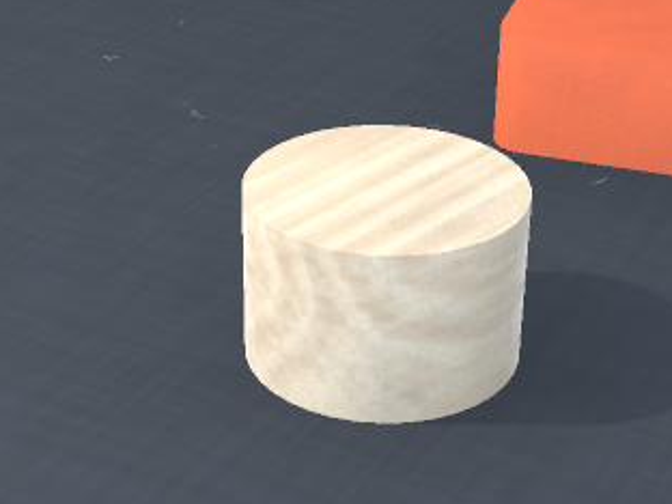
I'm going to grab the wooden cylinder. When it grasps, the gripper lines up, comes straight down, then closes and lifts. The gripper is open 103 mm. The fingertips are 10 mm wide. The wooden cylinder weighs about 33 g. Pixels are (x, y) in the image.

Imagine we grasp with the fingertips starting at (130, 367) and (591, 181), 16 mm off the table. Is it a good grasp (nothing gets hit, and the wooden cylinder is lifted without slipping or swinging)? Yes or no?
Yes
